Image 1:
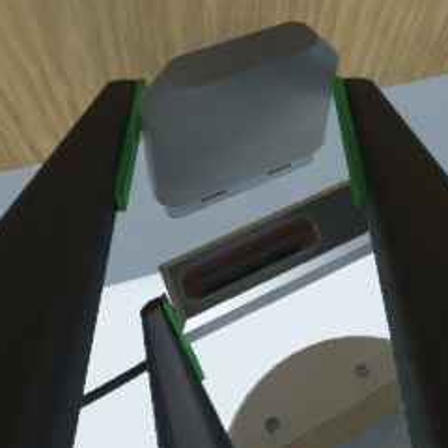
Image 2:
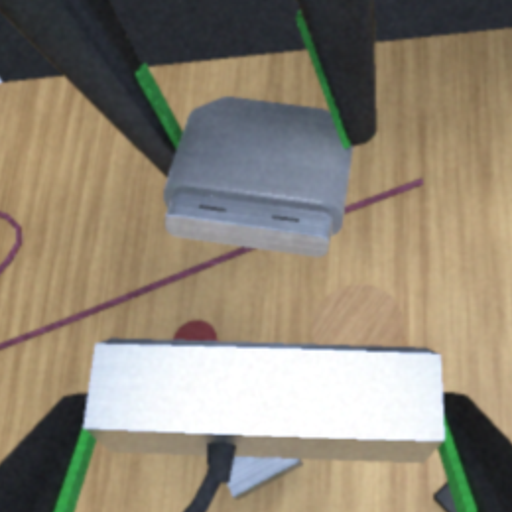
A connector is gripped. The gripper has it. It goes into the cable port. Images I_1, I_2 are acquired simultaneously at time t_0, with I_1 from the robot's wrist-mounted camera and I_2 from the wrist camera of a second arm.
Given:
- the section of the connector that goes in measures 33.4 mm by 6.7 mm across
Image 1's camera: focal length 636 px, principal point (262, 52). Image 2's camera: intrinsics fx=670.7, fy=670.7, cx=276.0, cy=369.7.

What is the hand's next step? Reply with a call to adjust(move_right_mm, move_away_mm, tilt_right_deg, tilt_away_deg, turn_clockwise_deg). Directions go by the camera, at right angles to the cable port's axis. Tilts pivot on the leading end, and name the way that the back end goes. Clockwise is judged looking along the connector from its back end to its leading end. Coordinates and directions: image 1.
adjust(2.3, -7.9, -2, -12, 2)

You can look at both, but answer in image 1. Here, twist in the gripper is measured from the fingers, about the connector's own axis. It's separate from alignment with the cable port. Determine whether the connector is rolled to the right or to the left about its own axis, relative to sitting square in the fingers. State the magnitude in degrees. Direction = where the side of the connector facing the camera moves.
26° right
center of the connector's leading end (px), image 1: (239, 178)
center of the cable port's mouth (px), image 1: (250, 257)
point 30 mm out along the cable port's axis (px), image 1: (251, 213)
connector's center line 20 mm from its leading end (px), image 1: (241, 115)
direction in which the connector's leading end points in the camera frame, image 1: [-0.04, 0.72, 0.69]
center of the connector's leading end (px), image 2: (246, 236)
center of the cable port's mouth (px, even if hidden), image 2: (227, 355)
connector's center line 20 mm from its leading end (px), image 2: (262, 166)
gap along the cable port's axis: 28.7 mm
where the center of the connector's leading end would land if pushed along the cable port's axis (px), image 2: (237, 371)
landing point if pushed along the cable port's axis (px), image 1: (240, 225)

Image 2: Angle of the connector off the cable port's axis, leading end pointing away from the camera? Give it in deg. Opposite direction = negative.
-10

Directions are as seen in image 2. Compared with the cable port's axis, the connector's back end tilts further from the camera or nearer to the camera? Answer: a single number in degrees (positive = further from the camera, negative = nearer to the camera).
10
